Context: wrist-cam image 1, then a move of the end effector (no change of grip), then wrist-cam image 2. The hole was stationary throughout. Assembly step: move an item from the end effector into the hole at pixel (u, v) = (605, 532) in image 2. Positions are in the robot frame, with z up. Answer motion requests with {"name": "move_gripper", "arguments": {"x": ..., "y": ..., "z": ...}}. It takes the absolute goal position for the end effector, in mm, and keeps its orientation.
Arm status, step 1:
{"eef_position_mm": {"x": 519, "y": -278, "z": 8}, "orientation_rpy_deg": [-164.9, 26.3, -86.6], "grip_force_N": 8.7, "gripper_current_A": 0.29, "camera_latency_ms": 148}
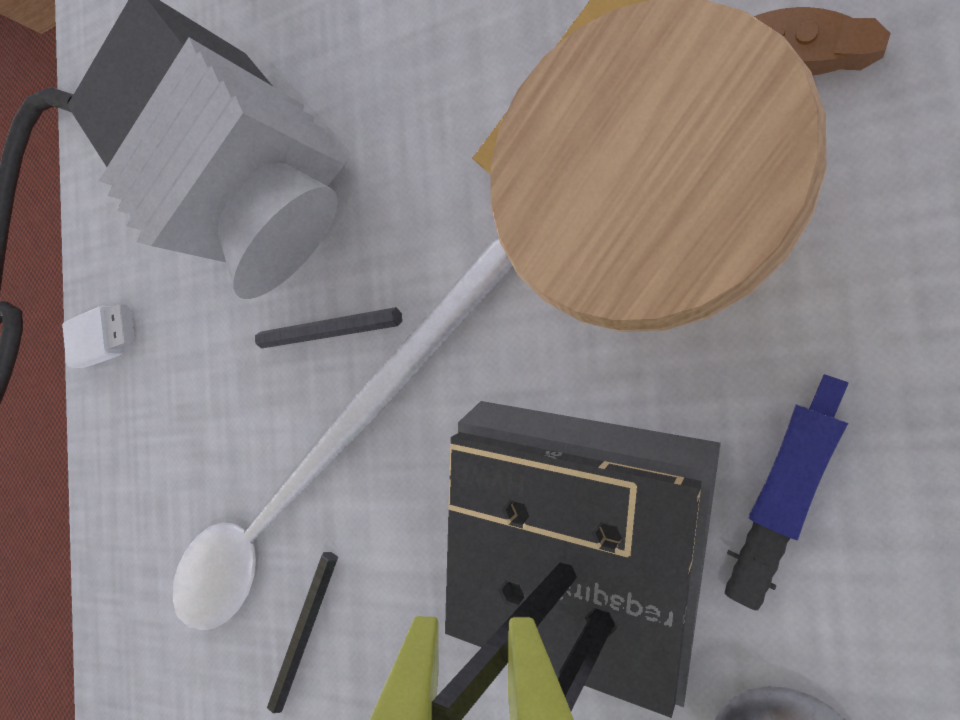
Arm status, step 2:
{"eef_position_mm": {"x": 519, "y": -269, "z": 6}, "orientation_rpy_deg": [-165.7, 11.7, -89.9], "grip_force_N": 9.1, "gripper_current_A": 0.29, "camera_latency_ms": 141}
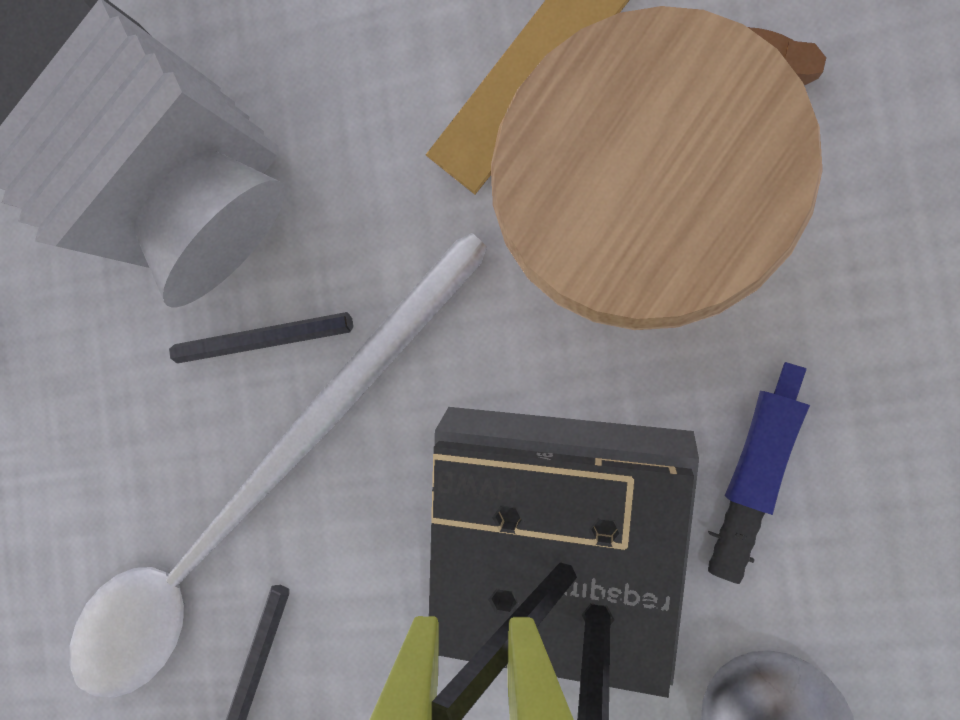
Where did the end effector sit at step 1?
{"x": 519, "y": -278, "z": 8}

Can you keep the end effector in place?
{"name": "move_gripper", "arguments": {"x": 519, "y": -269, "z": 6}}
